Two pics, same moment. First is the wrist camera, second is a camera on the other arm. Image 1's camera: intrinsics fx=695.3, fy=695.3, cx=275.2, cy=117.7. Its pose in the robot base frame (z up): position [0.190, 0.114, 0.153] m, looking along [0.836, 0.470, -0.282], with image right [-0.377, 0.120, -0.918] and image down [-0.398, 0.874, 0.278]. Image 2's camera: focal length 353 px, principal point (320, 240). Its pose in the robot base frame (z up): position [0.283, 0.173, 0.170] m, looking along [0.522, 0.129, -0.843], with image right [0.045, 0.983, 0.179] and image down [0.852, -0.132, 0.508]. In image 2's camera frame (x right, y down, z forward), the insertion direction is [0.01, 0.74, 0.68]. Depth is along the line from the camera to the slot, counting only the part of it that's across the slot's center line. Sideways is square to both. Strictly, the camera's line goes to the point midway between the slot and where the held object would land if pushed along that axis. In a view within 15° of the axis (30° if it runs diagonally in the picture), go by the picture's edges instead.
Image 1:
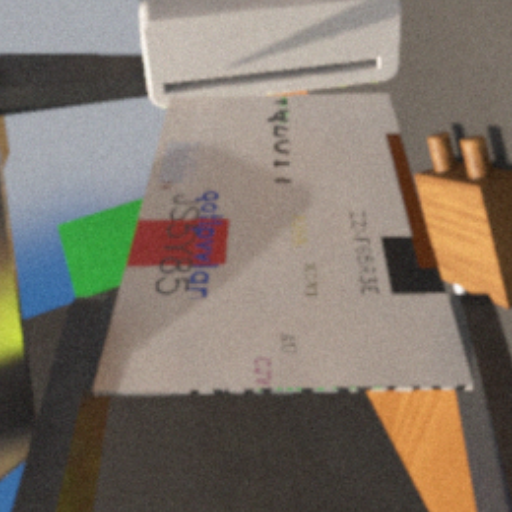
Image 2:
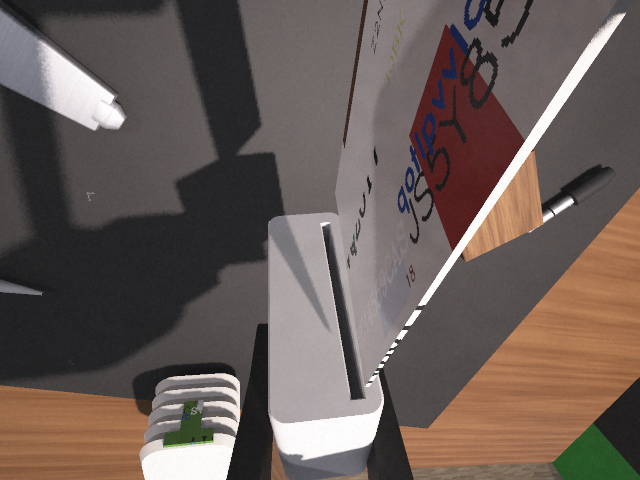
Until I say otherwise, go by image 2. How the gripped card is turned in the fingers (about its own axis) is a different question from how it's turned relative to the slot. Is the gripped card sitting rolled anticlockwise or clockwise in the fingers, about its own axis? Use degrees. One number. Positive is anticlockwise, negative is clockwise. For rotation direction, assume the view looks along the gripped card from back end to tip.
0.6
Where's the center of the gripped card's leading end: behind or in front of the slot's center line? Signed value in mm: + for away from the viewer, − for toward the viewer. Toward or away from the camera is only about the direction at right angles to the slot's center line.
0
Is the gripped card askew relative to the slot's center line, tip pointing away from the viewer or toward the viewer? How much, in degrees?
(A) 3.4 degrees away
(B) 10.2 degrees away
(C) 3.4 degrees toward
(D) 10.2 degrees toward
B
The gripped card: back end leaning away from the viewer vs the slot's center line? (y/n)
No
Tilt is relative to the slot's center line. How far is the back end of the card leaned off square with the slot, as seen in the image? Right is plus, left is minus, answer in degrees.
5.5°
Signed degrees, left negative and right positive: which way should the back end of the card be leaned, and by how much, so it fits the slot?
-5.5°
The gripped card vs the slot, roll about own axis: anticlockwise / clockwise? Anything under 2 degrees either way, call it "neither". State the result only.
neither
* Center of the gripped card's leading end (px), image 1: (279, 96)
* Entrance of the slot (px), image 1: (274, 75)
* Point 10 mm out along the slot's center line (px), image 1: (281, 91)
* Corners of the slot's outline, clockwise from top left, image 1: (164, 83), (378, 58), (378, 67), (165, 93)
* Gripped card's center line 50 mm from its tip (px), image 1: (280, 227)
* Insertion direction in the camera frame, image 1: [-0.19, -0.45, 0.87]
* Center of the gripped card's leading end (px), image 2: (348, 272)
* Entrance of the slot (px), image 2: (338, 291)
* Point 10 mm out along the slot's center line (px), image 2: (339, 264)
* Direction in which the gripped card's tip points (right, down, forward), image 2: [-0.07, 0.60, 0.80]
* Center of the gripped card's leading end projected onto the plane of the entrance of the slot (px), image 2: (347, 291)
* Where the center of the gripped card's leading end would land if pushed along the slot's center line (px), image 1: (273, 84)
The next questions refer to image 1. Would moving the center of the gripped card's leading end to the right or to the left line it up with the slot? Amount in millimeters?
Right, 1 mm
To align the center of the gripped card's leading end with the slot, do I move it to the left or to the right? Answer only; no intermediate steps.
Right
